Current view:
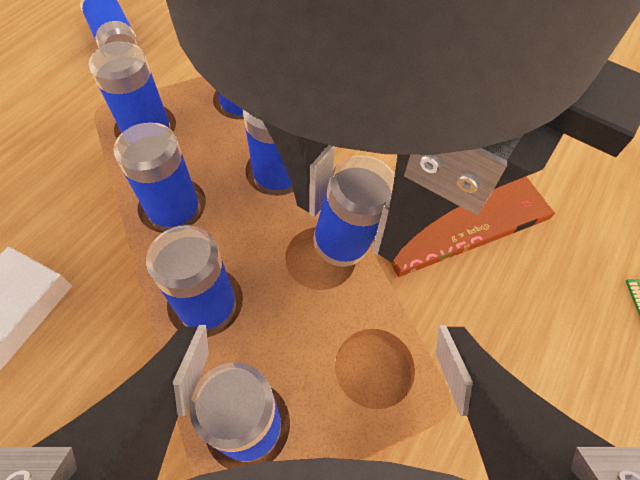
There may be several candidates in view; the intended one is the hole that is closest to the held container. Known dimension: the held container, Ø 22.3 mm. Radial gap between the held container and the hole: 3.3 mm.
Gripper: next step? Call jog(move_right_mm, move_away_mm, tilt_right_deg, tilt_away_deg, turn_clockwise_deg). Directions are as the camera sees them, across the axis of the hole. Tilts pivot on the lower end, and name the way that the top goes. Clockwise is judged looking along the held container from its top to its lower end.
jog(-7.4, -5.2, -7, 4, 0)
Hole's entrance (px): (320, 257)
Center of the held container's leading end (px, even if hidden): (340, 242)
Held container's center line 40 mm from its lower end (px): (361, 192)
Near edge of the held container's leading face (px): (338, 263)
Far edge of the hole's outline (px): (323, 227)
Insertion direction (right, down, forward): [-0.02, 0.49, 0.87]
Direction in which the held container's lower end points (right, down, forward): [-0.13, 0.41, 0.90]
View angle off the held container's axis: 26.4 degrees
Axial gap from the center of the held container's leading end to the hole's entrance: 4 mm
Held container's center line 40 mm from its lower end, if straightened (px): (347, 183)
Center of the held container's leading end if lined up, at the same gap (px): (320, 252)
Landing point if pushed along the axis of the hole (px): (339, 247)
